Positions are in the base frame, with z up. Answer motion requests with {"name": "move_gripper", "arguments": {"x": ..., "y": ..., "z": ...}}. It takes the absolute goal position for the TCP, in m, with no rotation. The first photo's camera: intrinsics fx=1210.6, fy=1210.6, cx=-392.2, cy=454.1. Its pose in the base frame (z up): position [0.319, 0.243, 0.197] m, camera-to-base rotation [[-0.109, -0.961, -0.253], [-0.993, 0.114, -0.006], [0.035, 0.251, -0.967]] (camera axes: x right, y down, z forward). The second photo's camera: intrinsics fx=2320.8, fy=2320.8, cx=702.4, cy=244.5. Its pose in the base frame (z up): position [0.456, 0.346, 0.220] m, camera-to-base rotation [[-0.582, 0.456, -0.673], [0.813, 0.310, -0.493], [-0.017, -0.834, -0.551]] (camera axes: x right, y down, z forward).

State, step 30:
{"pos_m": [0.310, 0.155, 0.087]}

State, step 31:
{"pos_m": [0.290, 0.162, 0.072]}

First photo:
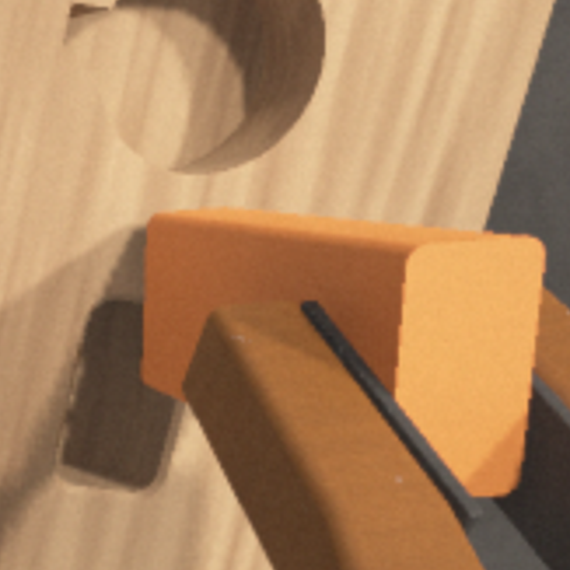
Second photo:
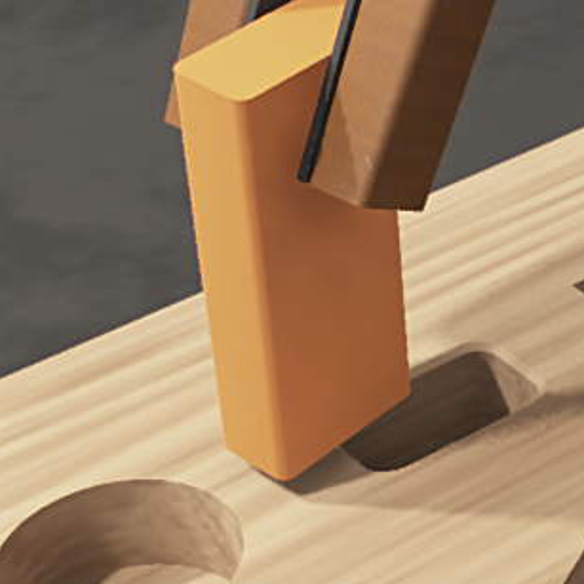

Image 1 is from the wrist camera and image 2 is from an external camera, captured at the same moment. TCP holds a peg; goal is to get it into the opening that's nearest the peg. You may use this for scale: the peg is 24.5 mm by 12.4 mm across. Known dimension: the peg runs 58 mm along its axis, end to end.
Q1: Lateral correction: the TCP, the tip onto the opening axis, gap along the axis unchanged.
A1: {"name": "move_gripper", "arguments": {"x": 0.276, "y": 0.169, "z": 0.072}}
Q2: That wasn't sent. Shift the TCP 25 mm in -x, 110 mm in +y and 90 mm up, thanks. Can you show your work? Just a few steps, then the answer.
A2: Now at [0.290, 0.162, 0.072]
Move by [-0.025, 0.110, 0.090]
x: 0.290 - 0.025 = 0.265
y: 0.162 + 0.110 = 0.272
z: 0.072 + 0.090 = 0.162
Answer: {"name": "move_gripper", "arguments": {"x": 0.265, "y": 0.272, "z": 0.162}}
